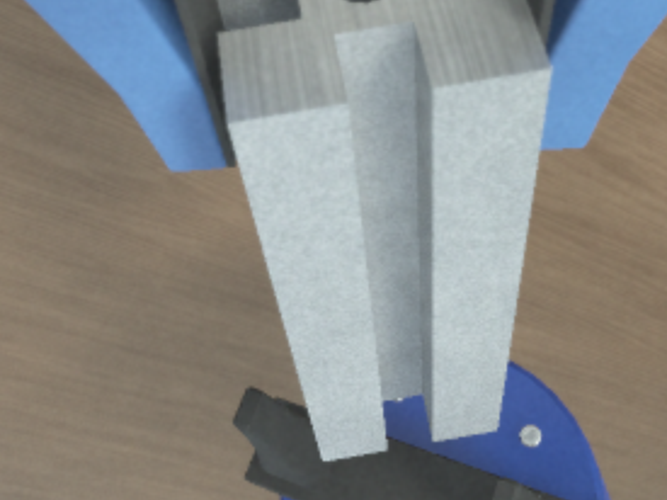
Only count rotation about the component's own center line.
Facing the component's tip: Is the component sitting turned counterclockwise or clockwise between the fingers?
Clockwise

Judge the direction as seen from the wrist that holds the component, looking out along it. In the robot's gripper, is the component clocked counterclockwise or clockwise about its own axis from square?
Counterclockwise
